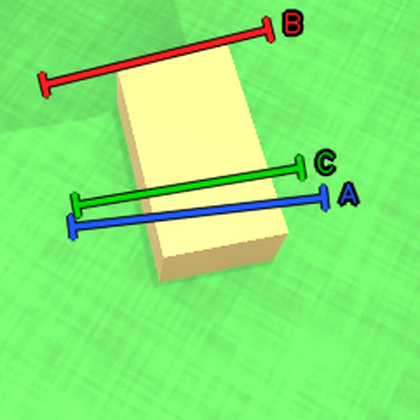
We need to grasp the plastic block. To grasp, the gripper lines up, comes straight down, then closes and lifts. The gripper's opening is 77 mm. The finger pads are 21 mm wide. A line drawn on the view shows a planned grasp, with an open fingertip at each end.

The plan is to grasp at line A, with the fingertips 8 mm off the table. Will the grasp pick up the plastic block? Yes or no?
Yes
